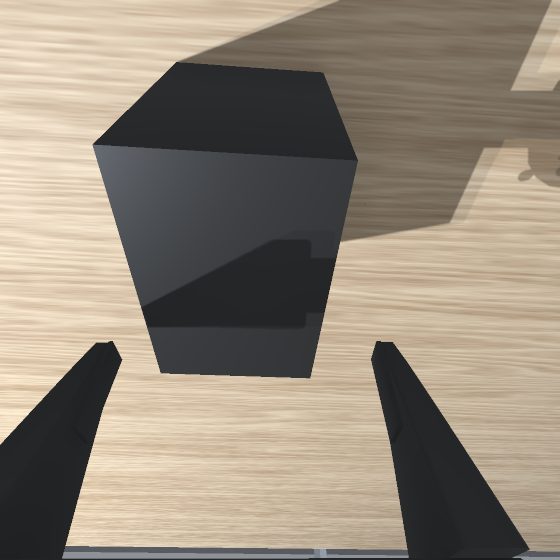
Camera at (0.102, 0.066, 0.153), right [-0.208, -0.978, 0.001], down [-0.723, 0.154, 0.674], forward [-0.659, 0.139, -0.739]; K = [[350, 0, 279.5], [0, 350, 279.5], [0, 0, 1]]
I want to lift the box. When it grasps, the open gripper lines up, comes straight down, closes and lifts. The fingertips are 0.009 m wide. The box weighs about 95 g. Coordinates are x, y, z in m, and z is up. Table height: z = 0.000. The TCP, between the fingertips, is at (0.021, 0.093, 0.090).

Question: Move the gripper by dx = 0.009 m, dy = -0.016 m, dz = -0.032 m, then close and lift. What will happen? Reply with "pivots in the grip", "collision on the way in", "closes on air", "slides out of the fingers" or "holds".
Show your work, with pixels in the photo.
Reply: Open fingertips: (179, 250) and (401, 250)
Their height above the table: 0.058 m
Way in: a finger hits the box at (160, 284).
Answer: collision on the way in

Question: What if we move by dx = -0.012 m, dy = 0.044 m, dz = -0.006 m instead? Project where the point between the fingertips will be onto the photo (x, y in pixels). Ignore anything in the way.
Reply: (133, 371)

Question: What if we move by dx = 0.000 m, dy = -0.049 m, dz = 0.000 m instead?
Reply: (417, 327)
